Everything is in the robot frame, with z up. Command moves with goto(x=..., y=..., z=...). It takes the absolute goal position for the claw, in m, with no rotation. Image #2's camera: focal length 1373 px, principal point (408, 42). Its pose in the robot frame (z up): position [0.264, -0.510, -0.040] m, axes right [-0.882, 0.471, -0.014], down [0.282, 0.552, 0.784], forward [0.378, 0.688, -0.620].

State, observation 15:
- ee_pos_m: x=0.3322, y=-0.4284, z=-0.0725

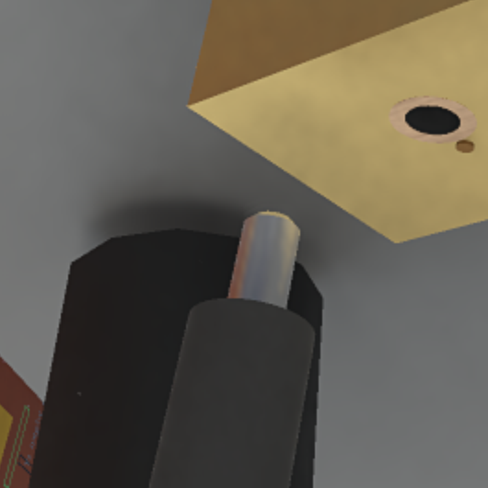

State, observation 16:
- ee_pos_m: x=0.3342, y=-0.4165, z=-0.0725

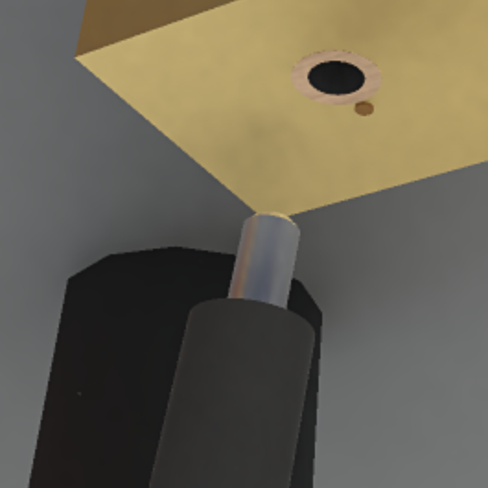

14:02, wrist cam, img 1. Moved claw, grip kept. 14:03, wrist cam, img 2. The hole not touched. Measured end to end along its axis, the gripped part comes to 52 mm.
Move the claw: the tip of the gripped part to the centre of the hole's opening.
goto(x=0.3287, y=-0.4154, z=-0.0886)
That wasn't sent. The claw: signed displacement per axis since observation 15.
x=0.0020, y=0.0119, z=0.0000
